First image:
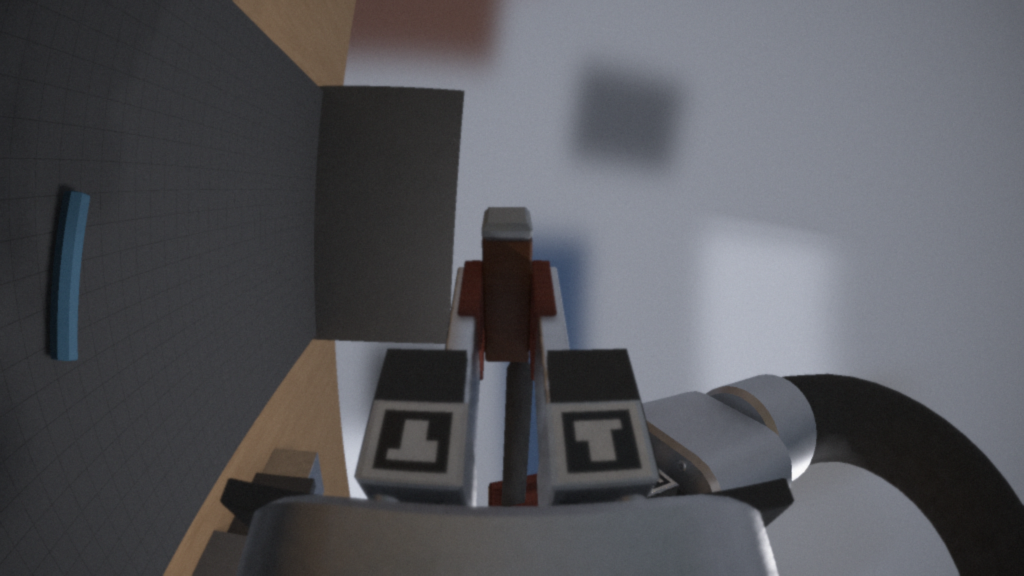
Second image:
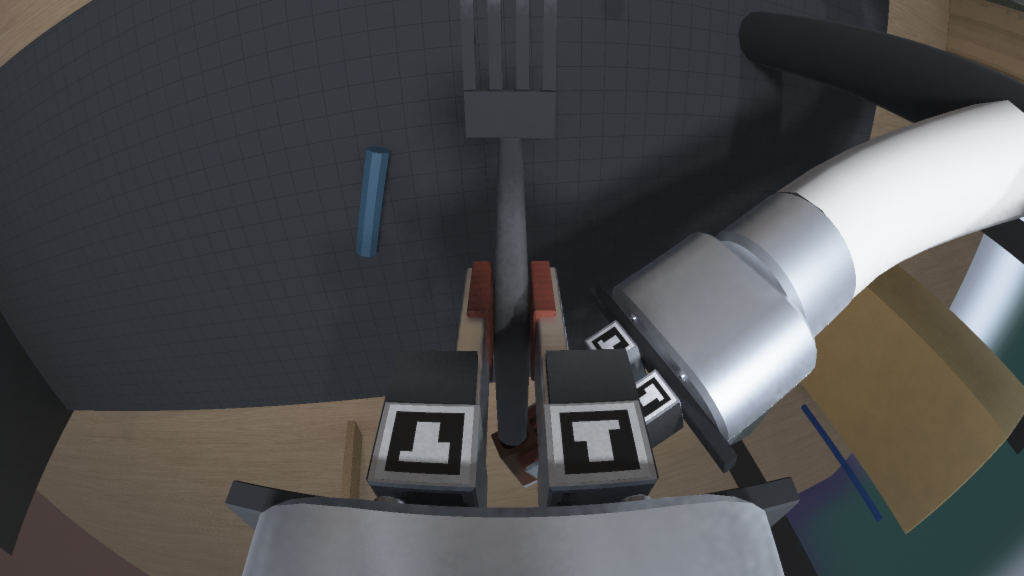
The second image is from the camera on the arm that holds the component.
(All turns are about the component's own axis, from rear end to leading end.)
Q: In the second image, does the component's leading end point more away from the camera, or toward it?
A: Away

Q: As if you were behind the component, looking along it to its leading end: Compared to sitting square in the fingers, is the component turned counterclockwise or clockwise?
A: Clockwise

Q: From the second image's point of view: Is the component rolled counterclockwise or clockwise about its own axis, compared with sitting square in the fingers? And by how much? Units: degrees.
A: Clockwise, 5 degrees
